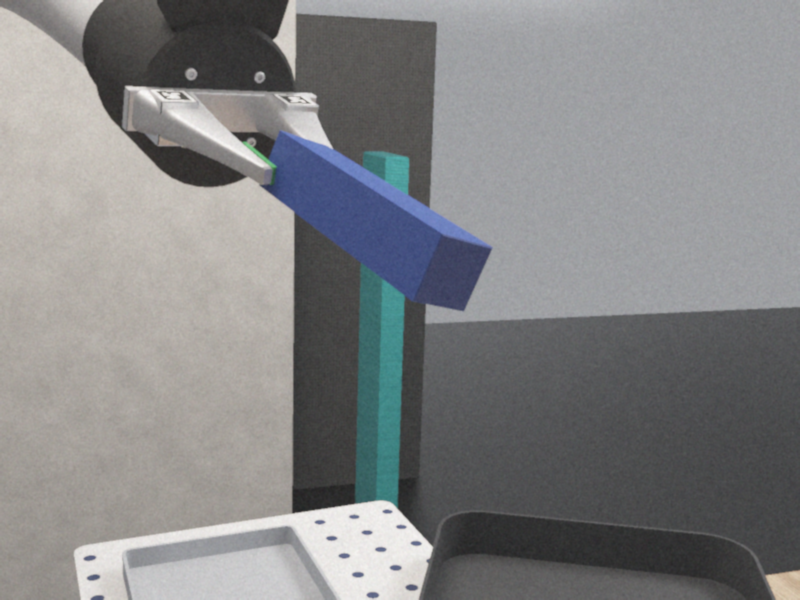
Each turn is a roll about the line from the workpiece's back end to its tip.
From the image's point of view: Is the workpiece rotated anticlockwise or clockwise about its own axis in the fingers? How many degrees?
Clockwise, 16 deg
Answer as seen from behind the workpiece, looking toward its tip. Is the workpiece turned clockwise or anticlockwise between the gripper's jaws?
Anticlockwise
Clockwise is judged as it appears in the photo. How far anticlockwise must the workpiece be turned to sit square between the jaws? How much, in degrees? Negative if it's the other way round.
16
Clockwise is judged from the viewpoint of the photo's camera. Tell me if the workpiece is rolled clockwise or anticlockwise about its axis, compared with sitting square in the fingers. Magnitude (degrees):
Clockwise, 16 deg
